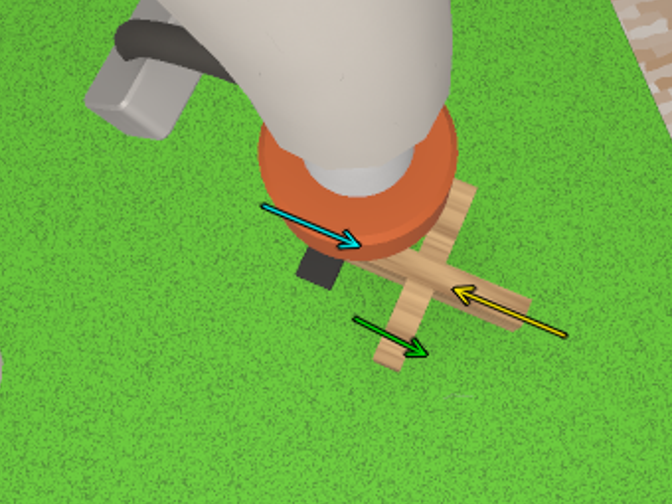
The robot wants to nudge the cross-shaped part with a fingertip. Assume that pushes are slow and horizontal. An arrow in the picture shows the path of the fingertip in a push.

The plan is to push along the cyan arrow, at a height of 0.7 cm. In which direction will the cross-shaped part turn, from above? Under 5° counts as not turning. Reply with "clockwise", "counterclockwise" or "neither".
neither

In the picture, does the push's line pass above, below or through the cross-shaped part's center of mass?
Through it

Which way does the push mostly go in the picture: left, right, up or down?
right
